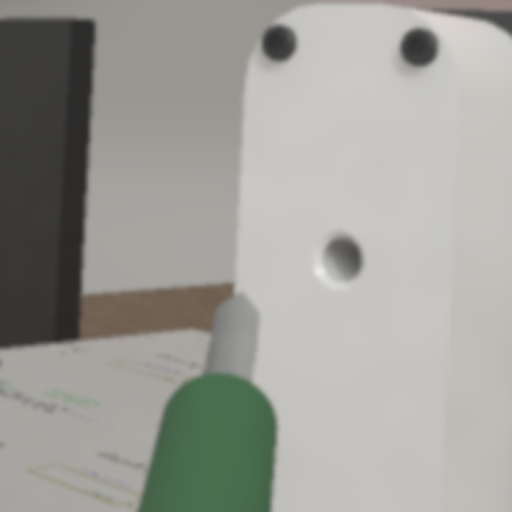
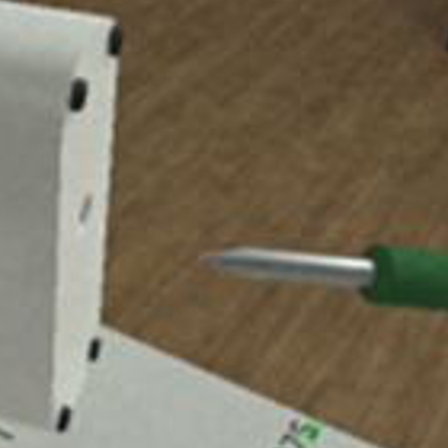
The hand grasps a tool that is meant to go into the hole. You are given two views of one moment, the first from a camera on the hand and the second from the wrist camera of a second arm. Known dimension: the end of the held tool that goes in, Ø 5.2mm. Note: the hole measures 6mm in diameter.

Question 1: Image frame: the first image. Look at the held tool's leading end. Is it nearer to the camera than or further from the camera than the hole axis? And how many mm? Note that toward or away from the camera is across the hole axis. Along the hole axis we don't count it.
2 mm further

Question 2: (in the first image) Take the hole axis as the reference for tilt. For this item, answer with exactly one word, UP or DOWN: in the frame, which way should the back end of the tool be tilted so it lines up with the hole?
UP

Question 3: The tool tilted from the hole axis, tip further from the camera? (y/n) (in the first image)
yes

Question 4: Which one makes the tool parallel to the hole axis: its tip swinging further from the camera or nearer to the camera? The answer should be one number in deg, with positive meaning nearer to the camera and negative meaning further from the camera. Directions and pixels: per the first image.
25
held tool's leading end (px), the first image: (241, 294)
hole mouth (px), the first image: (338, 260)
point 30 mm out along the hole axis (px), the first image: (214, 281)
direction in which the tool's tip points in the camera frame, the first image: [0.03, -0.18, 0.98]
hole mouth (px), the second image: (85, 215)
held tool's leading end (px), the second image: (201, 256)
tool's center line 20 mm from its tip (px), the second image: (303, 266)
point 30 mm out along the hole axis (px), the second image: (255, 249)
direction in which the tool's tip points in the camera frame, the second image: [-0.95, -0.09, -0.31]
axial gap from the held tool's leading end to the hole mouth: 21 mm
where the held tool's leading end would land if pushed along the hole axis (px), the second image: (81, 232)
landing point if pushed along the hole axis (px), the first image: (327, 279)

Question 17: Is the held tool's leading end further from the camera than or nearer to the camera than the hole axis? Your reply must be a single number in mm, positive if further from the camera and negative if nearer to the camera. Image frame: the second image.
0
